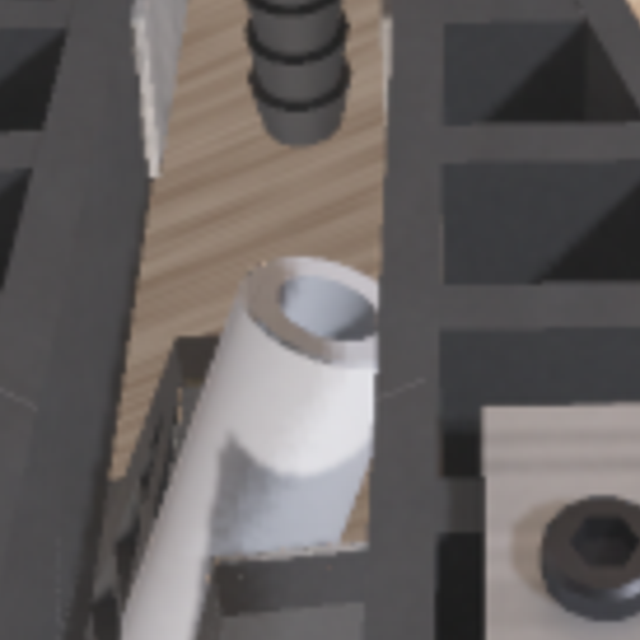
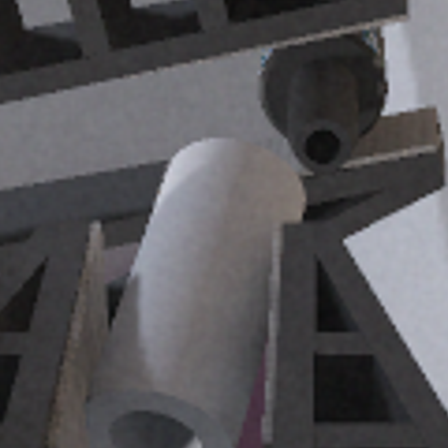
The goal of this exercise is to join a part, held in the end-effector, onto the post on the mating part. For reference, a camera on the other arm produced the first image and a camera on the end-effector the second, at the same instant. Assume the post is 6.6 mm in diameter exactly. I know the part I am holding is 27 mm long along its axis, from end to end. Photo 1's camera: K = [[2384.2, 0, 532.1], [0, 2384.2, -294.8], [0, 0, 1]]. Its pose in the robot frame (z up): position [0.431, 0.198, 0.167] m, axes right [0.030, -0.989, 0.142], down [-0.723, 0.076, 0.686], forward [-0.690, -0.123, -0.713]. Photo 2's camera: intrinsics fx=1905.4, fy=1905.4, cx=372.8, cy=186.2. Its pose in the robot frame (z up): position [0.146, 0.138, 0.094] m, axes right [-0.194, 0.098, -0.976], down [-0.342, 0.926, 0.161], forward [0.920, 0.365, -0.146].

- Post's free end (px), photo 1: (302, 118)
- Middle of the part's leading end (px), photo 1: (329, 308)
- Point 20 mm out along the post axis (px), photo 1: (316, 330)
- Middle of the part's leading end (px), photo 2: (236, 188)
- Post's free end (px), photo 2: (322, 146)
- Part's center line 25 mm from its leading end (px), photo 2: (163, 416)
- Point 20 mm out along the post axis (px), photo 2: (321, 233)
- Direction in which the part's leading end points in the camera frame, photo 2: [0.17, -0.69, 0.71]
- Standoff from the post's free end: 10 mm
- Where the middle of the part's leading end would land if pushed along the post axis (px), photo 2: (242, 147)
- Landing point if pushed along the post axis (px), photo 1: (322, 196)

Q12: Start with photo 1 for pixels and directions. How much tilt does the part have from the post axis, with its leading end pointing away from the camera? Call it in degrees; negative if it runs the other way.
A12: 14.5

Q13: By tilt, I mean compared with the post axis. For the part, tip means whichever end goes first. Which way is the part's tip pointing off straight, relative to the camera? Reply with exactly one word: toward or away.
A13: away

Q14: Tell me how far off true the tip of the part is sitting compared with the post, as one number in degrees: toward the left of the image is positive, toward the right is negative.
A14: -20.8°

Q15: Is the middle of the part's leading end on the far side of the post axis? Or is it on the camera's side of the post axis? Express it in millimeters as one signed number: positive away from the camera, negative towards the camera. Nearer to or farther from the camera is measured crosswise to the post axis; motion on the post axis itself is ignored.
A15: -7

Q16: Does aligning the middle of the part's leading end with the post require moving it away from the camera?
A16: Yes

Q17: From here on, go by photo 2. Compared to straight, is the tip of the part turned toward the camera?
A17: Yes
